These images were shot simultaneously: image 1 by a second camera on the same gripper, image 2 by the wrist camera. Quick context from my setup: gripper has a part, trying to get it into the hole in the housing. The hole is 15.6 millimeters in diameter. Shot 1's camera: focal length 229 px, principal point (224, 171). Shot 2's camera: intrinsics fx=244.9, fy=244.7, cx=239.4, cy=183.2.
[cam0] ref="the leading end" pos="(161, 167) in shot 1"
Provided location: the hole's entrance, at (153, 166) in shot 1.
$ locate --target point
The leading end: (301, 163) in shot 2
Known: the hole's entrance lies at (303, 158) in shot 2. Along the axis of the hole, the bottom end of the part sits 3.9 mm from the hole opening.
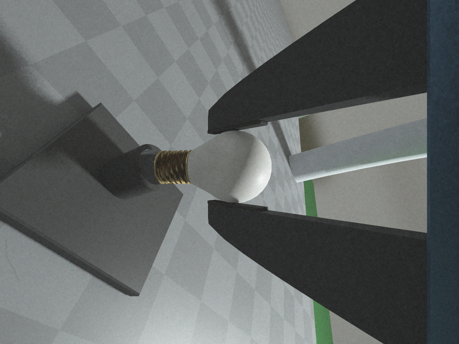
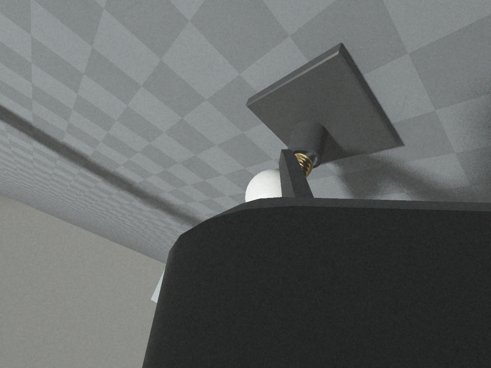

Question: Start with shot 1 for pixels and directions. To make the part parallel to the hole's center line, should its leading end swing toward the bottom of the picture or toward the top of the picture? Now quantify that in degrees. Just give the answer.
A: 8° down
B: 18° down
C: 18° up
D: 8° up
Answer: B
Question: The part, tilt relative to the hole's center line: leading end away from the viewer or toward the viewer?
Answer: Toward
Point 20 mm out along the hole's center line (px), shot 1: (191, 152)
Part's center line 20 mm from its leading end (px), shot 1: (208, 166)
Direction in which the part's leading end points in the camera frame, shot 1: [-0.98, 0.00, 0.21]
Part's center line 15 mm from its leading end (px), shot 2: (289, 178)
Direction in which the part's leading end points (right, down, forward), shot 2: [0.58, -0.59, 0.56]
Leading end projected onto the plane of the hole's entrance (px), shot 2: (303, 157)
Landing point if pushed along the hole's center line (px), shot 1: (154, 169)
